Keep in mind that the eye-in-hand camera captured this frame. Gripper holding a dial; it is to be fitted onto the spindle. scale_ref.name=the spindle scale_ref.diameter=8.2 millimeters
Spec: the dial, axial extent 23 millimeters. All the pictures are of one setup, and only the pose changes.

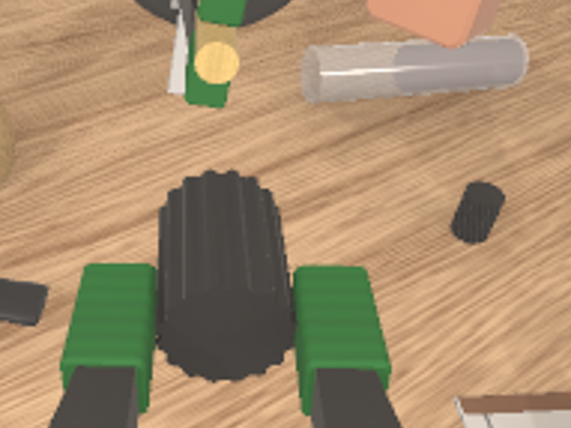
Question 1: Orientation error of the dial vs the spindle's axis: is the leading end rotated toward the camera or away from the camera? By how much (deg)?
toward, 4°
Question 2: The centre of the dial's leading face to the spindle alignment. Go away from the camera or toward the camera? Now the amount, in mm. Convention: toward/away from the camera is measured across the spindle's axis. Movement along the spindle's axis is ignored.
toward, 2.7 mm
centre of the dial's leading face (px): (219, 218)
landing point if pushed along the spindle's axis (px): (216, 77)
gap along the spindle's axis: 46.6 mm

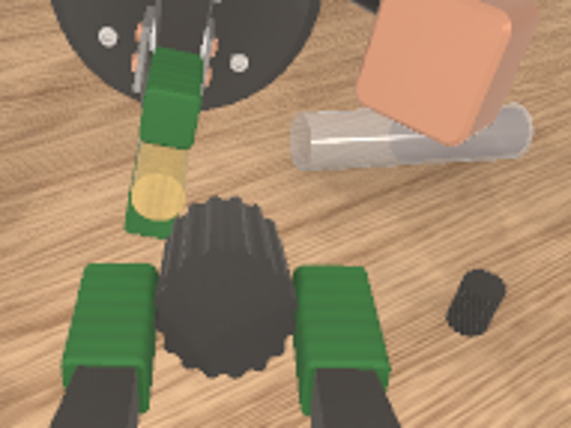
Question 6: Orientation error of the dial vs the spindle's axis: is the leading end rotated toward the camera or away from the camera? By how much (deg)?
away, 16°
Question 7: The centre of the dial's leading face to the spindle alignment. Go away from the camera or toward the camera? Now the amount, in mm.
toward, 3.3 mm
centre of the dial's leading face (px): (223, 252)
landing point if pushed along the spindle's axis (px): (223, 220)
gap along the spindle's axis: 8.4 mm
